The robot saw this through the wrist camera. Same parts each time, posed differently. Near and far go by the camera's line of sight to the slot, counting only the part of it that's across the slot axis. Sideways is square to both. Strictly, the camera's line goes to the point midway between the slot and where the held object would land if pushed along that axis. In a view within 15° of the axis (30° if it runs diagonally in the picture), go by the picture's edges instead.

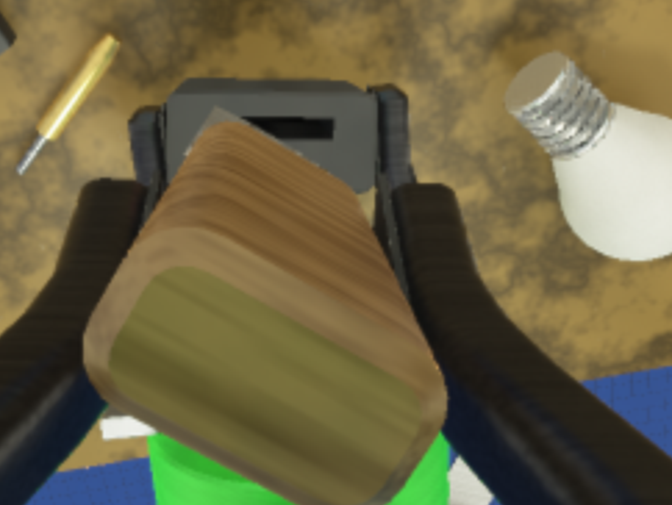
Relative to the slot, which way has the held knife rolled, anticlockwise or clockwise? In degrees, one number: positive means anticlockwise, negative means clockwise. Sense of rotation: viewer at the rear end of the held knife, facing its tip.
-30

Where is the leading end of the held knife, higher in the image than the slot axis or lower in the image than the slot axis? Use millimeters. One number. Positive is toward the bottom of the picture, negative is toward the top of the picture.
-1.3

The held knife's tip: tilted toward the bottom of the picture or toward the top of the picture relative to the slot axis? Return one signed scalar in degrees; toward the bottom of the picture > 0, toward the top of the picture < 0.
0

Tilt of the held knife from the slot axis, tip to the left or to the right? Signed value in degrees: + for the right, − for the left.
2

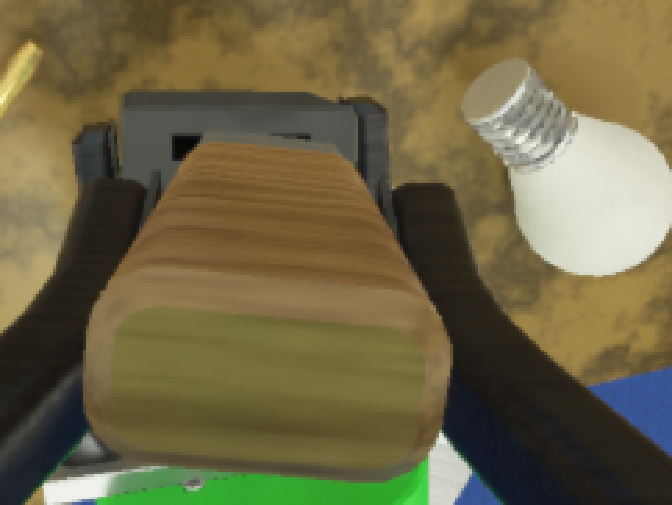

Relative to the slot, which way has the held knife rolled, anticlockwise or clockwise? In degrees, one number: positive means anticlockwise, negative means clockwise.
-5

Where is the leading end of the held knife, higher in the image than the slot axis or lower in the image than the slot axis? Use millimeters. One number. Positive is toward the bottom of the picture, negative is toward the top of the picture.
-2.4

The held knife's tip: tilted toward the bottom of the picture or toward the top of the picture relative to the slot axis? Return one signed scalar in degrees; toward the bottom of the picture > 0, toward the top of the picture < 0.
0

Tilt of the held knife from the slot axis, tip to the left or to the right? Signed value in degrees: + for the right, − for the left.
8

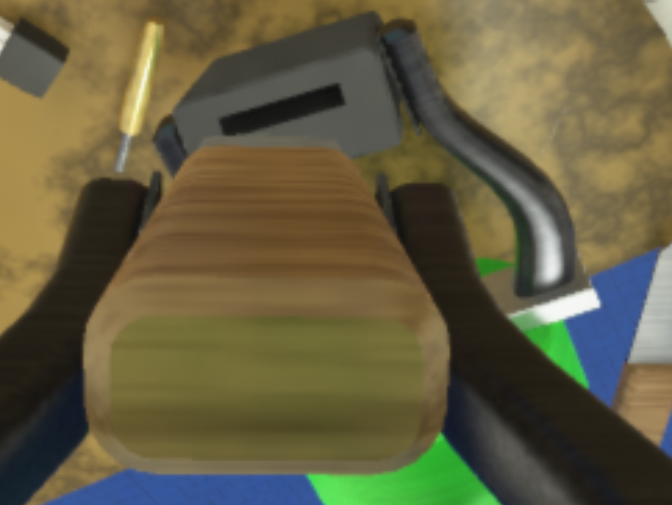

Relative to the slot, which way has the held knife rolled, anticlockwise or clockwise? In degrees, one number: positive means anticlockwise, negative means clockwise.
-19

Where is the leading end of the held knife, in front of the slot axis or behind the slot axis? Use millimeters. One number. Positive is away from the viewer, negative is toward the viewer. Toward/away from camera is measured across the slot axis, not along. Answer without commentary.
-0.7

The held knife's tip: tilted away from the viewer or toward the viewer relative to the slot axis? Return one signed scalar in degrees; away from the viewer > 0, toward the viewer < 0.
11

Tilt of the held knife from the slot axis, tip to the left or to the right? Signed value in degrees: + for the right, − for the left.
-3

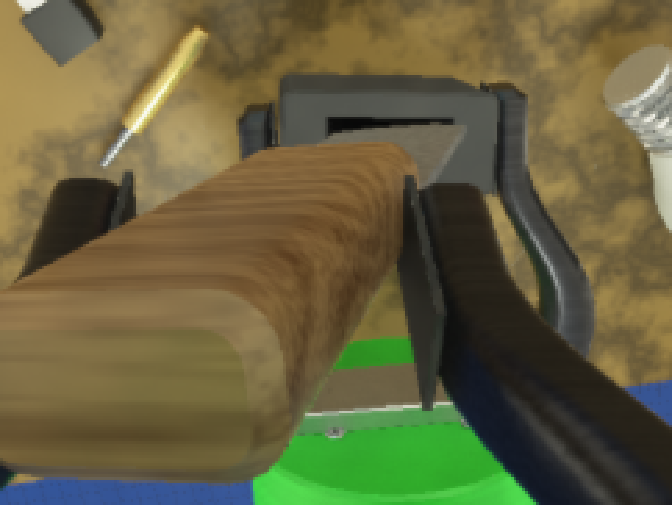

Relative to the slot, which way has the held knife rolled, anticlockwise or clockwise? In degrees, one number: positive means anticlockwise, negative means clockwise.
7

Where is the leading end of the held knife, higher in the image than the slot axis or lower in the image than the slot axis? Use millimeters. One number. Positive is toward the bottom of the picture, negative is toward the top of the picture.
-3.4

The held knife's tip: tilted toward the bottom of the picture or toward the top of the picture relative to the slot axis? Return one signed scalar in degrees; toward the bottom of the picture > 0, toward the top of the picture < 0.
-1

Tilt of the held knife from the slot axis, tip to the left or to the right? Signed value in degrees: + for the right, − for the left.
16
